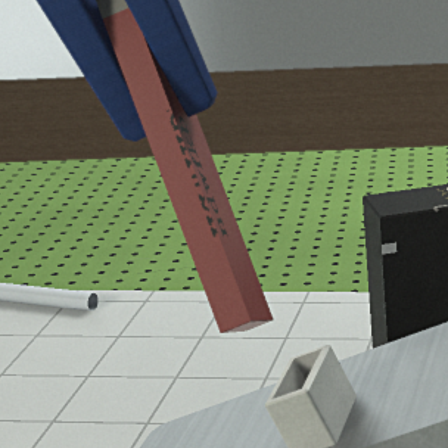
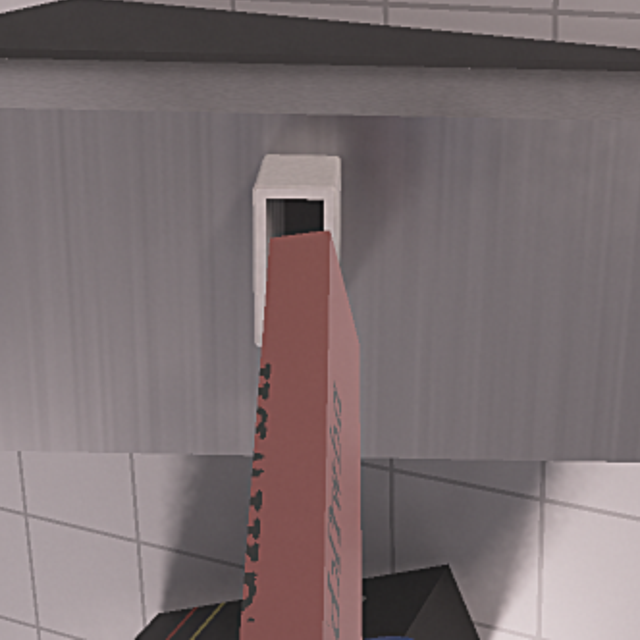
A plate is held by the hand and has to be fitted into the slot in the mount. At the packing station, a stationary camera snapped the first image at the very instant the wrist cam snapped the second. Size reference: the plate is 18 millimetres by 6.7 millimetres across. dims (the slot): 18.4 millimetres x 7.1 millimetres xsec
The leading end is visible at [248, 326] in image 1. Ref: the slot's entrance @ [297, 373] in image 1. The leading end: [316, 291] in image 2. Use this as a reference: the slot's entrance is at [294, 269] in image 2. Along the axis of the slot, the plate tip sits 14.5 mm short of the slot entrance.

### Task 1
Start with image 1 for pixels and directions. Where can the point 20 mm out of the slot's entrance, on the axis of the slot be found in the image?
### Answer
[254, 292]
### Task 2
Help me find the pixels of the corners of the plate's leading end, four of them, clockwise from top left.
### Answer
[220, 333], [251, 321], [273, 320], [245, 331]
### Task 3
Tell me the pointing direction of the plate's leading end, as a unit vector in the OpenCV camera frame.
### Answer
[0.36, 0.93, -0.05]
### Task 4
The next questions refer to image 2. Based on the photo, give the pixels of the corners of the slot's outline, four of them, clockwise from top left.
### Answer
[265, 198], [323, 199], [322, 337], [266, 336]
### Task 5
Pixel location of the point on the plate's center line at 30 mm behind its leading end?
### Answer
[309, 517]
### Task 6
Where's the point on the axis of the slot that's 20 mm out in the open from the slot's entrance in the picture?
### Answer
[281, 336]
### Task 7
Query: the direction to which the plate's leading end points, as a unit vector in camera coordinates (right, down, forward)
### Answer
[-0.02, -0.63, 0.78]
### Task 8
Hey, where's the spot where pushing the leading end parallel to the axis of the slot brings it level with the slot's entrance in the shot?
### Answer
[322, 246]
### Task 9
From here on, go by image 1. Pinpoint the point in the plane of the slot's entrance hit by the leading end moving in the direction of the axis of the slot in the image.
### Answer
[280, 385]
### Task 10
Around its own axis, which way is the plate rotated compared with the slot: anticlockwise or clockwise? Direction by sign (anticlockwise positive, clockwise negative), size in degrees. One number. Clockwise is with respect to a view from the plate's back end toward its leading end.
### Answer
11
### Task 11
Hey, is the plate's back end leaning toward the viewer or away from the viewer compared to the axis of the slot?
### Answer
Away
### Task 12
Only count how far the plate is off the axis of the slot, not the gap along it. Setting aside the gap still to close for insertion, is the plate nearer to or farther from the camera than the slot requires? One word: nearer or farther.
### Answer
nearer
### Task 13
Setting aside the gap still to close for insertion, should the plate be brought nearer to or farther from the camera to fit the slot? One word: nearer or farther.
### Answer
farther
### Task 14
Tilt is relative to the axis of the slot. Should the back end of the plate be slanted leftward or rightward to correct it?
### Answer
It should be slanted leftward.
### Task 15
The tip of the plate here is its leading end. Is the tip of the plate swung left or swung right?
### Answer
It's swung left.
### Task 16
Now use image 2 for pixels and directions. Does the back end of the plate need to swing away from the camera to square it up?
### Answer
No
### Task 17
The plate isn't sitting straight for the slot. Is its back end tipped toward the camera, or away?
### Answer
Away
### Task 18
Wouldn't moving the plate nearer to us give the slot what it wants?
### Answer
No
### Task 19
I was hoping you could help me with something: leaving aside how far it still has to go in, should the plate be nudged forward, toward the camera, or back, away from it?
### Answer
back
